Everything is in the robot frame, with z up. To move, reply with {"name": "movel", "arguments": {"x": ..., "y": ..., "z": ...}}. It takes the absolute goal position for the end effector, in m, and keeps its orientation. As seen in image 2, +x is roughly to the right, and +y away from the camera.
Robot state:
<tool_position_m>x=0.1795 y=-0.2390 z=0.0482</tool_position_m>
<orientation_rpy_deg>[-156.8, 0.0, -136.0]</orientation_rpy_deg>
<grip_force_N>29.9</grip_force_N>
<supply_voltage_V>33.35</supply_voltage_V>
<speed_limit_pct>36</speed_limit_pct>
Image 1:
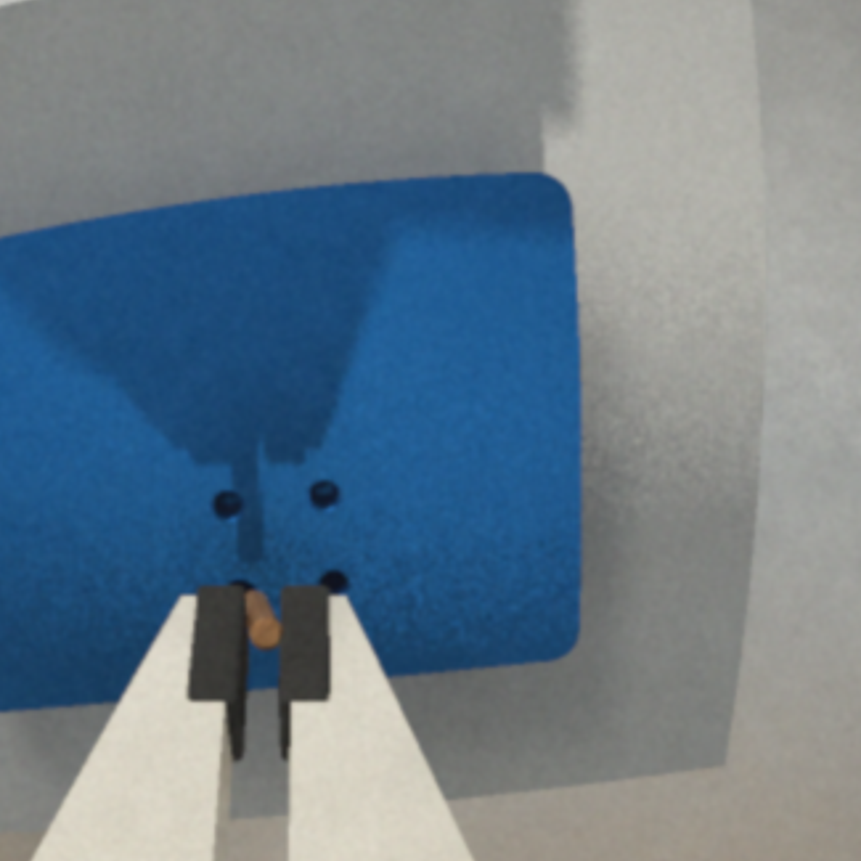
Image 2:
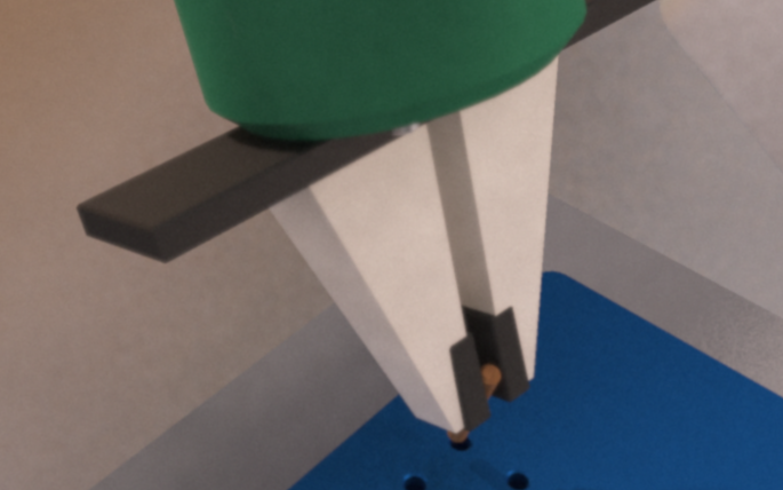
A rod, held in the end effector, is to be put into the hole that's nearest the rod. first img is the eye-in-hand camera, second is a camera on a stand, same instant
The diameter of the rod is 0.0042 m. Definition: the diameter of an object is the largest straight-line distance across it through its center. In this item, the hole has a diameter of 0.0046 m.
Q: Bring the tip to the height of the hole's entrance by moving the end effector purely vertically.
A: {"name": "movel", "arguments": {"x": 0.1795, "y": -0.2390, "z": 0.0431}}
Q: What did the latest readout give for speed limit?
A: 36%
